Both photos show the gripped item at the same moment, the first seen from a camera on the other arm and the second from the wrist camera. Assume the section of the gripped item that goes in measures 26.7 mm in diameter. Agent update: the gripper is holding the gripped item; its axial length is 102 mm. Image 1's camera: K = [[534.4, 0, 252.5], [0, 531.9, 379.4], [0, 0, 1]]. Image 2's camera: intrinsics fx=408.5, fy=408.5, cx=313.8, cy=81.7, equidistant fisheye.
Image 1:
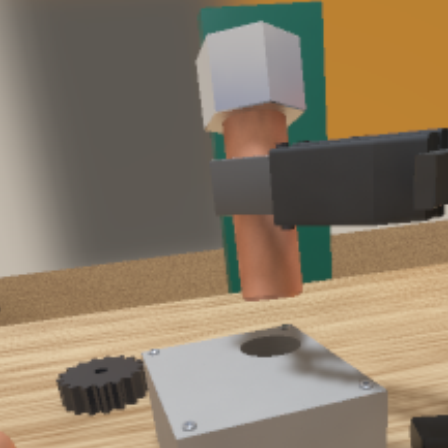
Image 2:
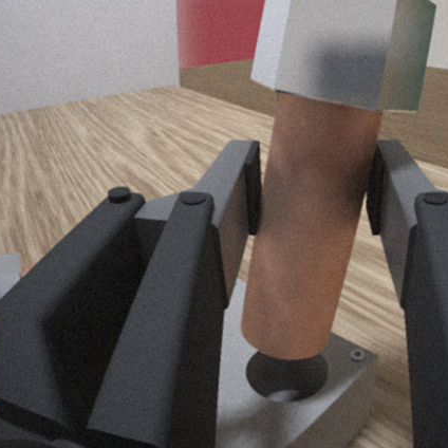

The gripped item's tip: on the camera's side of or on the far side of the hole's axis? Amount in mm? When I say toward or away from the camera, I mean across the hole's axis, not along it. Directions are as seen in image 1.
Camera's side, 1.9 mm

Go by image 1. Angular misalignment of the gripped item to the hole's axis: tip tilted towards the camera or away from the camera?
Towards

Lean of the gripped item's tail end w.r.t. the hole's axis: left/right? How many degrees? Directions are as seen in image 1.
Left, 1°

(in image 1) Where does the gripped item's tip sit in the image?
(273, 298)

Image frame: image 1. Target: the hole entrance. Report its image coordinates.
(270, 345)

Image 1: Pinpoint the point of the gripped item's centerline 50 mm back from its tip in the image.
(260, 180)

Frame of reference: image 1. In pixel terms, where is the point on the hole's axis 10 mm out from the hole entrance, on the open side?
(268, 325)

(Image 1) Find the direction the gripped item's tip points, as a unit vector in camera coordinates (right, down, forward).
[0.11, 0.98, 0.16]

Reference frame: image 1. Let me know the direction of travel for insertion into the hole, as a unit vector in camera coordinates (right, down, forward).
[0.09, 0.91, 0.39]

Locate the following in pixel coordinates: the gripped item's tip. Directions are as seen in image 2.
(283, 335)

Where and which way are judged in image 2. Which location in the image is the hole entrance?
(287, 370)

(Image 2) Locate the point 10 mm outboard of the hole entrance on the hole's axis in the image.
(285, 352)

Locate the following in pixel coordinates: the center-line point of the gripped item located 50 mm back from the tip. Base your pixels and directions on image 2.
(314, 186)

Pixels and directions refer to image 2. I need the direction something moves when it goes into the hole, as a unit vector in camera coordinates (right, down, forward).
[0.00, 0.98, 0.20]

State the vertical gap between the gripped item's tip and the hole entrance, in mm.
22.4 mm

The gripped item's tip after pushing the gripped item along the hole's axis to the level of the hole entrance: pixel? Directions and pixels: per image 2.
(286, 377)

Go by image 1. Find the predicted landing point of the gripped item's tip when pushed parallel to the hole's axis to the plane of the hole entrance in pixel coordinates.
(276, 346)
